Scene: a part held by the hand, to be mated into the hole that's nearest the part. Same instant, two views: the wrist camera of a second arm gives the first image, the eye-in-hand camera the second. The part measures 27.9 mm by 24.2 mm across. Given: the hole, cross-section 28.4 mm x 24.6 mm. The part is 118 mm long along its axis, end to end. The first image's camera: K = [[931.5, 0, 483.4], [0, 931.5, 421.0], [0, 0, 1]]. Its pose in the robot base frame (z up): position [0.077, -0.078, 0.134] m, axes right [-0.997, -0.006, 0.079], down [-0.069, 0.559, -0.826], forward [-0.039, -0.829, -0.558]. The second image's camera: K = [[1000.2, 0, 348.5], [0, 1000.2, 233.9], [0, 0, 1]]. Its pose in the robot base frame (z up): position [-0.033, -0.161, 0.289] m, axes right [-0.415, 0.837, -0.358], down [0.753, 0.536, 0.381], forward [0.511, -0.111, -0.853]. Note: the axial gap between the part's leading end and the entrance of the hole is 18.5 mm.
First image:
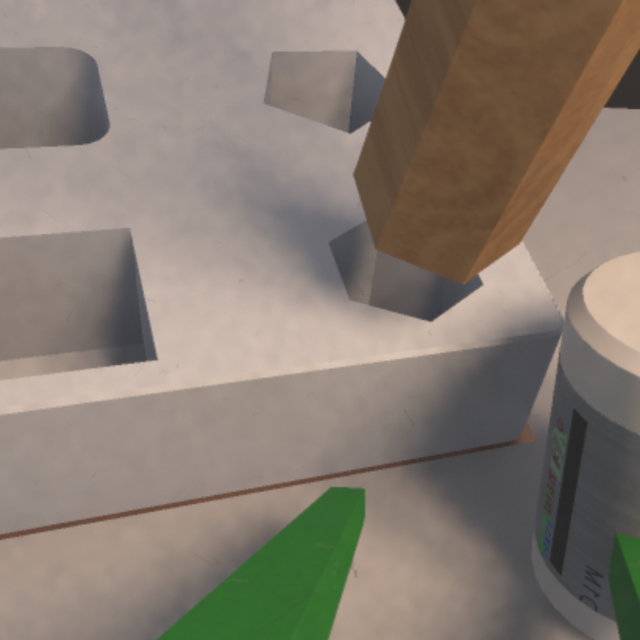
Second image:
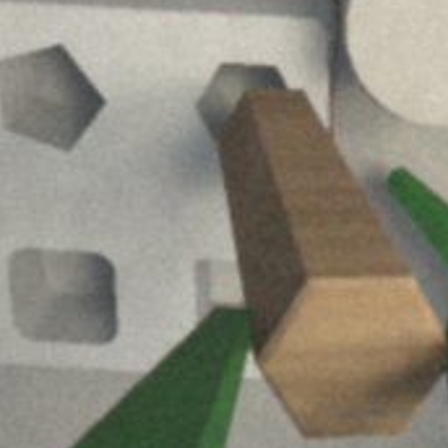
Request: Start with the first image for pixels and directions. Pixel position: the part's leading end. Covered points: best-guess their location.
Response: (435,214)
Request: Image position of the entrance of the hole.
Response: (406,263)
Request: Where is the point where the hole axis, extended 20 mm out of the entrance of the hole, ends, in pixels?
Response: (423,172)
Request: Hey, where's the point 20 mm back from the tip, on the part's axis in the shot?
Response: (478,123)
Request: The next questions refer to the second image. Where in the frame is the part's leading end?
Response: (273,137)
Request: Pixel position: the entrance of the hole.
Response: (248,109)
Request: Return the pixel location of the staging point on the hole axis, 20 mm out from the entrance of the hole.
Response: (238,135)
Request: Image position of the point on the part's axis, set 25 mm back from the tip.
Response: (284,166)
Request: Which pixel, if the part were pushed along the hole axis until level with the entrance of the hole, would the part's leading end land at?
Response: (280,113)
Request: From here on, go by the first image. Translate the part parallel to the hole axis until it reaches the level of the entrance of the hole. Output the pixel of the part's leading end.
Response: (418,297)
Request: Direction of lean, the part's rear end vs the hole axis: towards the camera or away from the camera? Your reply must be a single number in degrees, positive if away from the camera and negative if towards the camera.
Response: -8
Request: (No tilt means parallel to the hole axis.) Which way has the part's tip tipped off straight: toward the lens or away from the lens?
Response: Away from the lens, by 8°.
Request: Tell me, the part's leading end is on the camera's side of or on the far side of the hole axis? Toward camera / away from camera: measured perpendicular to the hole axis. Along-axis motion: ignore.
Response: camera's side
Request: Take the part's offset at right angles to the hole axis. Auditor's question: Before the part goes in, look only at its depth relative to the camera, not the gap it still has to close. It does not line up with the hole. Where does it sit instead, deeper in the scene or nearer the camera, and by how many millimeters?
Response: Nearer the camera, 7.7 mm
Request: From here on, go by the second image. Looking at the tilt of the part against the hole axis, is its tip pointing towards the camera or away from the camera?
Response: away
